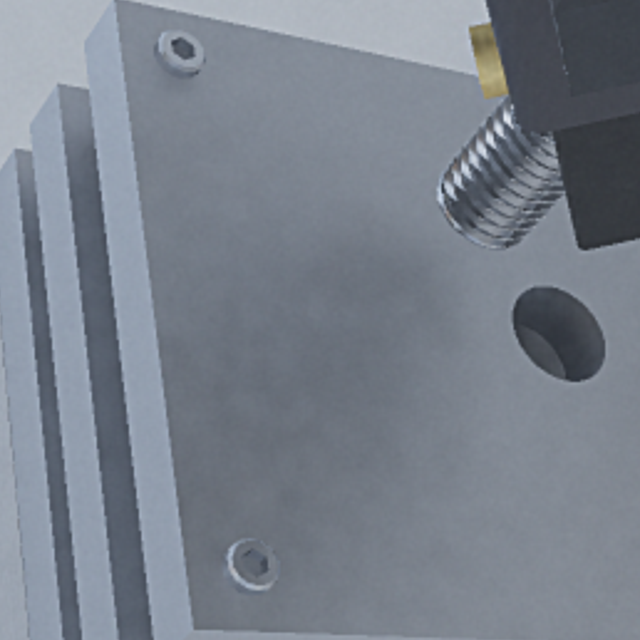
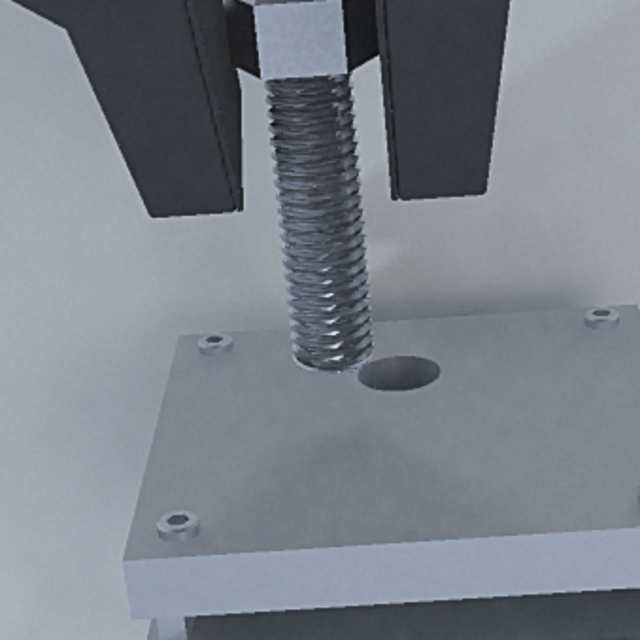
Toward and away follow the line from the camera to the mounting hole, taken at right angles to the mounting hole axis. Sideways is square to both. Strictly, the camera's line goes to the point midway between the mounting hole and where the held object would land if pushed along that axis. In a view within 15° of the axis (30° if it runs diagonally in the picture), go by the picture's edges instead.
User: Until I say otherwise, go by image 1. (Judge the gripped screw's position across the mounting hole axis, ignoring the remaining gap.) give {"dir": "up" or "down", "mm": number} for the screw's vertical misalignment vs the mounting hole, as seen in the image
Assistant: {"dir": "up", "mm": 13.8}
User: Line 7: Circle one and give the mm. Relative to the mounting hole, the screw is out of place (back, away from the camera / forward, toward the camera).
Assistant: Forward, toward the camera, 3.9 mm
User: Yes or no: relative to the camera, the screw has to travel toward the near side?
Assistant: No
